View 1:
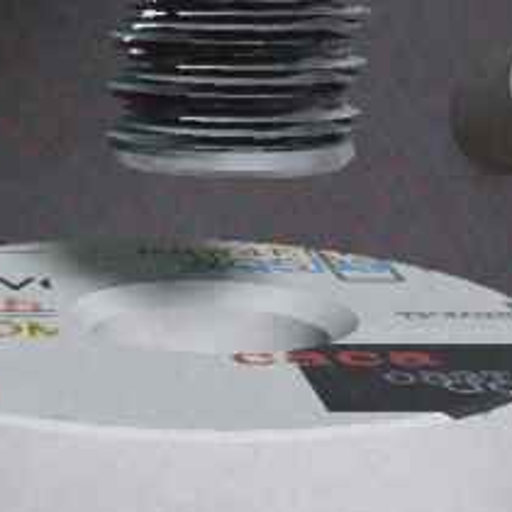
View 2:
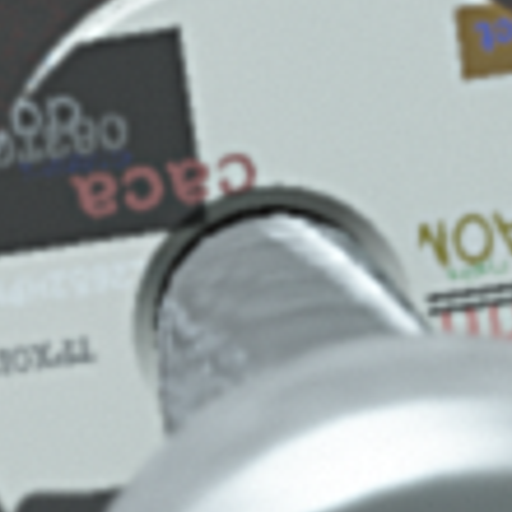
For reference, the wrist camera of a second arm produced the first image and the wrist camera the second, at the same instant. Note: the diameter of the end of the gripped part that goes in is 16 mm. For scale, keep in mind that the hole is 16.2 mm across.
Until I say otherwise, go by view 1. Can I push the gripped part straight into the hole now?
Not yet. Move the gripped part 0.7 mm to the far side. Then push it straight in.
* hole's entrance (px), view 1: x=211, y=313
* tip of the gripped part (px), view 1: x=228, y=159
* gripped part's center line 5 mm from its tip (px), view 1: x=235, y=74
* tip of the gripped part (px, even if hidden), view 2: x=277, y=335
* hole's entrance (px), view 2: x=273, y=326
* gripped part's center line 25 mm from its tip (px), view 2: x=303, y=400
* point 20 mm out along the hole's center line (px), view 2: x=293, y=370
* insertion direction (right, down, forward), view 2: [0.01, -0.17, 0.99]
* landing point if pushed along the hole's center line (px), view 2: x=268, y=315
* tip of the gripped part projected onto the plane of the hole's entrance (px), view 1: x=217, y=316
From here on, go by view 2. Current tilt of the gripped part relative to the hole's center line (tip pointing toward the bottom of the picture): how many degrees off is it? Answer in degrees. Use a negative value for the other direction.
0
